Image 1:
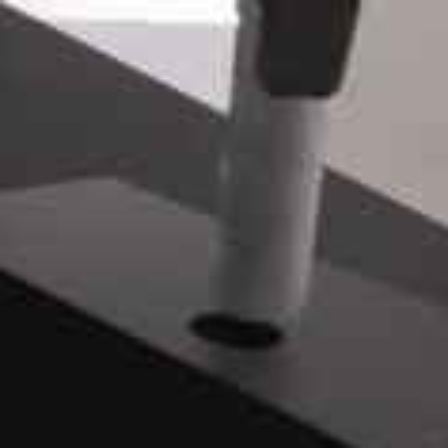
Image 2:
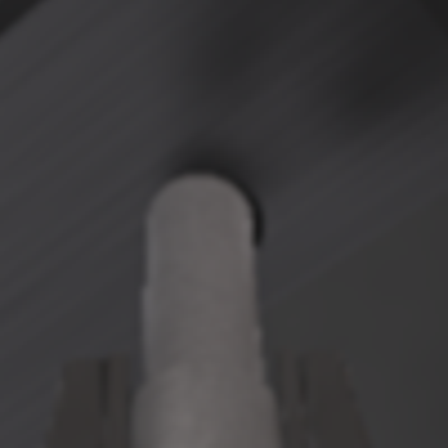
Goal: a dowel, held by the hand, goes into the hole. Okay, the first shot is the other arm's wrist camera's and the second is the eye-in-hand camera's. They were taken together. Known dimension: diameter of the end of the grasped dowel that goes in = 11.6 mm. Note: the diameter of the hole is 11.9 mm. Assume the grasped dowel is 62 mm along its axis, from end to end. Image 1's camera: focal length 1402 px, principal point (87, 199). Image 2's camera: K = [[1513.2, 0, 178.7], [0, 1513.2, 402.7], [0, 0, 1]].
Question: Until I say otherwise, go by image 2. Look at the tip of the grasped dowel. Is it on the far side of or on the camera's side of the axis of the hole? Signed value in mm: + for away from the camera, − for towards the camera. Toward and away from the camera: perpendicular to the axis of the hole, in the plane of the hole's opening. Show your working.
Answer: Image 2: tip at (199, 220), hole at (214, 222)
Image 1: tip at (257, 297), hole at (236, 330)
Let g be the gap along the axis, d the offset away from image 2's camera, and s the offset to the right in image 2
s ≈ -1.8 mm
In image 2 it looks 0.3 mm out along the axis: 0.48 g + 0.88 d + 0.01 s = 0.3
In image 1 it looks 4.3 mm out along the axis: 0.94 g + 0.04 d - 0.35 s = 4.3
Solving: g = 4.0 mm, d = -1.8 mm
=> -1.8
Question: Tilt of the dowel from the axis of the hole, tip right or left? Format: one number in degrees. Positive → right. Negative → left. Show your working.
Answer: Tip at (199, 220)
30 mm back along its center line: (203, 374)
If it were straight, that would be at (151, 361)
The difference has a component of 52.9 px right
At about 10.16 px/mm, that's 52.9 / 10.16 = 5.2 mm
Its tail end leans asin(5.2 / 30) = 10° that way, so its tip points left
=> -10
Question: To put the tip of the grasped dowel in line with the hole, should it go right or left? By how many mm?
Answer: right, 1.8 mm
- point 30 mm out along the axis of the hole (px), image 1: (268, 87)
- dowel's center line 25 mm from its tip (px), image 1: (279, 105)
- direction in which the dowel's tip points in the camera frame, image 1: [-0.05, 0.90, 0.44]
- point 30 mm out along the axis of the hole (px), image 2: (171, 359)
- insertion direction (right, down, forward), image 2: [0.17, -0.56, 0.81]
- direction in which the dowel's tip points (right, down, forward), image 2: [0.00, -0.60, 0.80]
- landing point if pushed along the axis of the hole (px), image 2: (204, 205)
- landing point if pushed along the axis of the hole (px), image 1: (253, 328)
